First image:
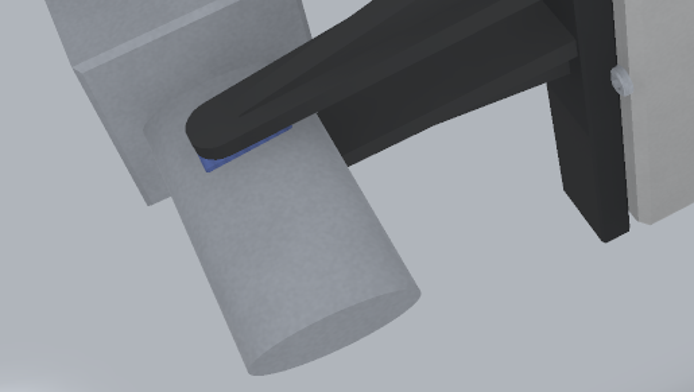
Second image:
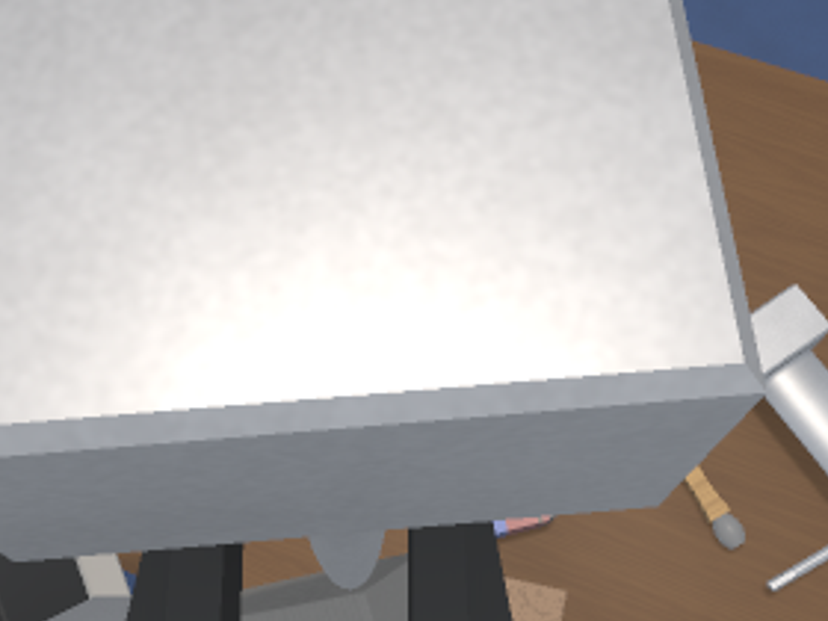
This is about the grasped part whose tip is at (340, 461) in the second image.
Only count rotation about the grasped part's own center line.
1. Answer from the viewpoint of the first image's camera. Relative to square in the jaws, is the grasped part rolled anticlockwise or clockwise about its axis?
clockwise
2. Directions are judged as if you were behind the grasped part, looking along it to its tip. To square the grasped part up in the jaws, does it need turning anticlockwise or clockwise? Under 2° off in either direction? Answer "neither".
clockwise
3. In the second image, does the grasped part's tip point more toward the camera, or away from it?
away
